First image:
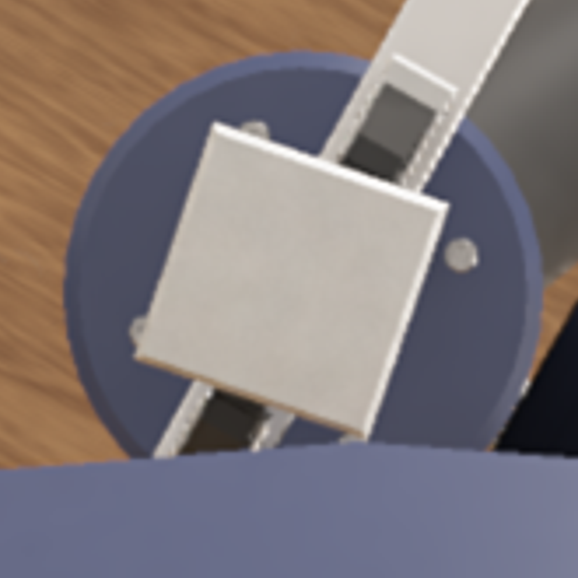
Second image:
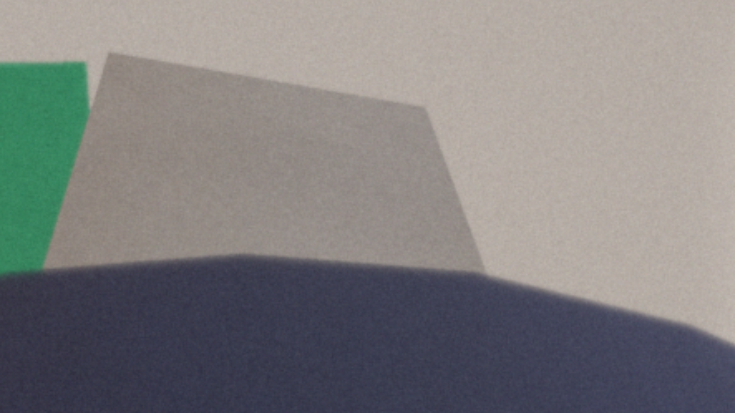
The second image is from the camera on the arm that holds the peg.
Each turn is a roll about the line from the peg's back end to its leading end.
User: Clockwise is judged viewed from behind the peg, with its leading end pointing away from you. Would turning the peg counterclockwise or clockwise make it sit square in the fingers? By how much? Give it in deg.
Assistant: 10 degrees counterclockwise
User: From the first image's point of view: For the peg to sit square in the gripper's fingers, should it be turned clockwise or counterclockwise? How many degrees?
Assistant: 10 degrees clockwise
